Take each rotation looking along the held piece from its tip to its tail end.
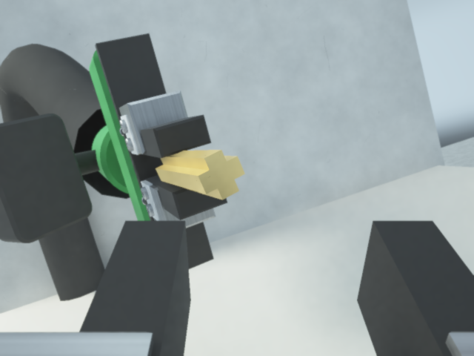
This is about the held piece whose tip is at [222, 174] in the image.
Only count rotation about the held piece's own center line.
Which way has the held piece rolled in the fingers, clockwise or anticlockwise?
anticlockwise
